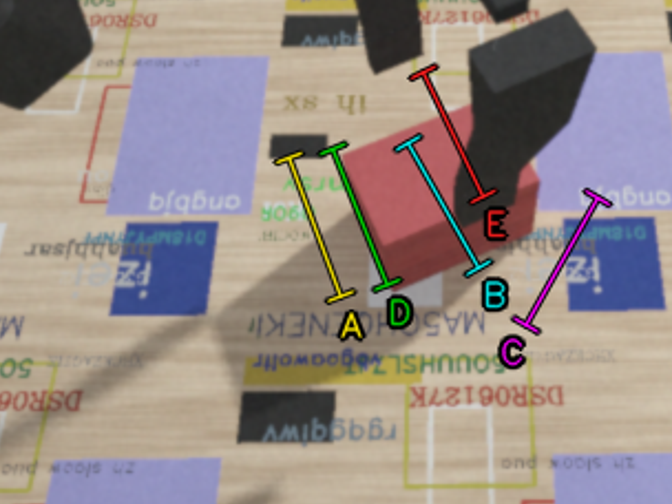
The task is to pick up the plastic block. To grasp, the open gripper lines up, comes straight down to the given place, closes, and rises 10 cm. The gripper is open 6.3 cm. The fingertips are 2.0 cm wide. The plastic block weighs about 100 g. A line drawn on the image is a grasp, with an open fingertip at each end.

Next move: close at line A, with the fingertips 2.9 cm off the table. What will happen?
The fingers miss it, and close on air.
